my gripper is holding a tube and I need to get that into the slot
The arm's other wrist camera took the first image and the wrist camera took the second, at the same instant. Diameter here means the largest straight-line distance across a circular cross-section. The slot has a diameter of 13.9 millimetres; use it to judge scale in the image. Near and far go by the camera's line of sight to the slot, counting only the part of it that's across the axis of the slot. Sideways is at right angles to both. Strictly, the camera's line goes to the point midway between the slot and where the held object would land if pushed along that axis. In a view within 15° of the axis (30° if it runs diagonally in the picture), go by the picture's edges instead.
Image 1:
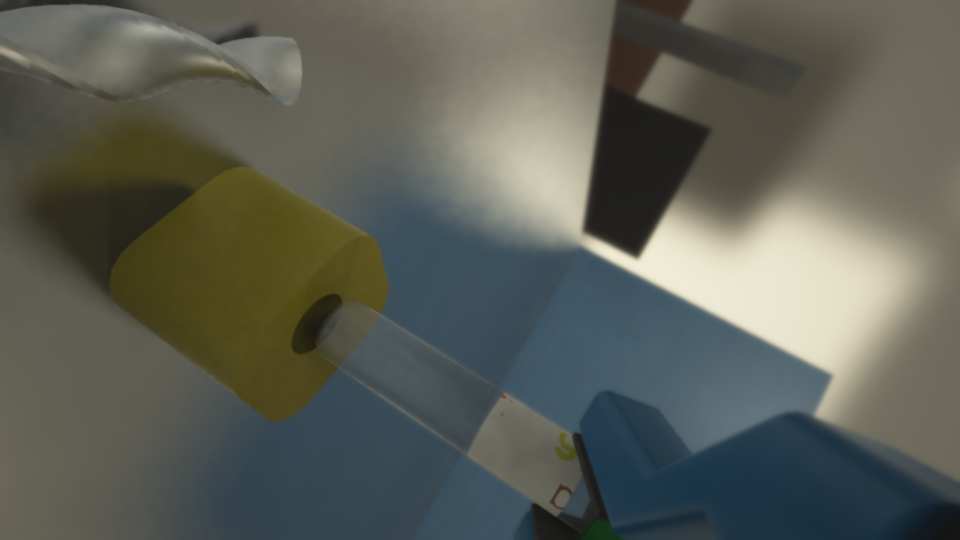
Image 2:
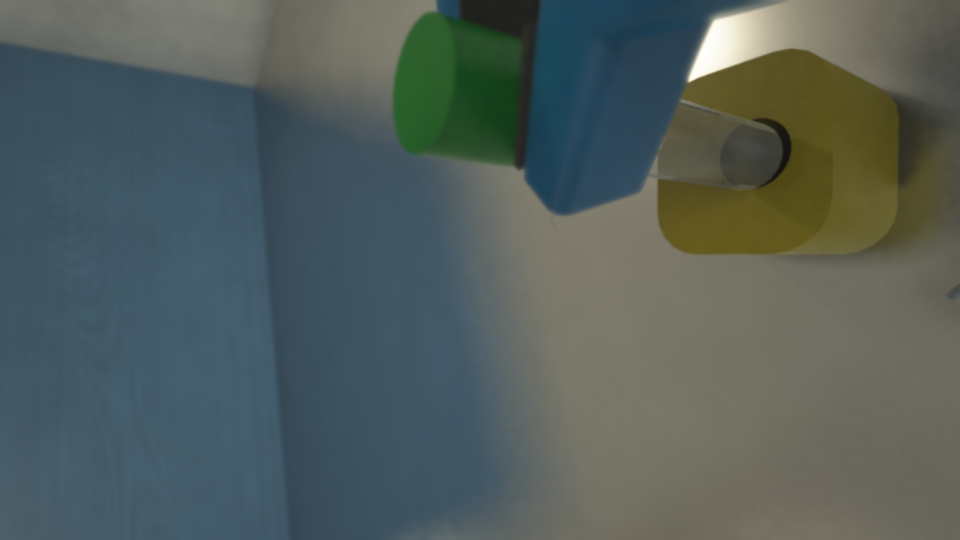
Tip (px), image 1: (337,325)
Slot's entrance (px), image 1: (318,324)
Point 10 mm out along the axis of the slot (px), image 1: (357,349)
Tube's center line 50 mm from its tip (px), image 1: (562,473)
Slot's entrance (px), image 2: (753,153)
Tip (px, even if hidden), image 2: (749,157)
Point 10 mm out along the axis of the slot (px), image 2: (726,147)
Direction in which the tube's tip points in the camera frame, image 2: [0.83, -0.01, 0.56]
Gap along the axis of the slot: 4.1 mm
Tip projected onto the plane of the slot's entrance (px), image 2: (760,160)
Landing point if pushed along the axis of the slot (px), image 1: (321,315)
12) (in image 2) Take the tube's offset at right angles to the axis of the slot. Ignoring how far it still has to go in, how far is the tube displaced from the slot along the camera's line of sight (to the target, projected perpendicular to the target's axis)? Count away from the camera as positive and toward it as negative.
-1.8 mm
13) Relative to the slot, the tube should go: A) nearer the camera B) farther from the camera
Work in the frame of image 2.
B
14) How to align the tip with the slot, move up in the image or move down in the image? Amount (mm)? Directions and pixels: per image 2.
Up, 0.8 mm
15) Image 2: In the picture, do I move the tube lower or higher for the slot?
Move it higher in the picture.
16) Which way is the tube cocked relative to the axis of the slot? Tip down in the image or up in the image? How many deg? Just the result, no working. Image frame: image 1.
0°
